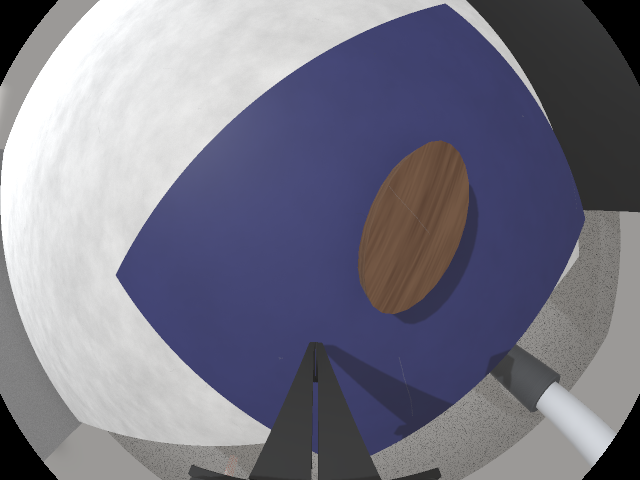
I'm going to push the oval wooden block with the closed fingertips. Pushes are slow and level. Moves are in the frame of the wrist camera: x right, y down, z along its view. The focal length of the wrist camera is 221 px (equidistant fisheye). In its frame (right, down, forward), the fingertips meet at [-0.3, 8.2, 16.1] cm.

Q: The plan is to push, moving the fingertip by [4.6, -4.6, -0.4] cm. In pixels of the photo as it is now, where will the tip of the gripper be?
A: [377, 288]

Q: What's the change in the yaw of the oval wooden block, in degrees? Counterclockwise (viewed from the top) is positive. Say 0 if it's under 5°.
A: 0
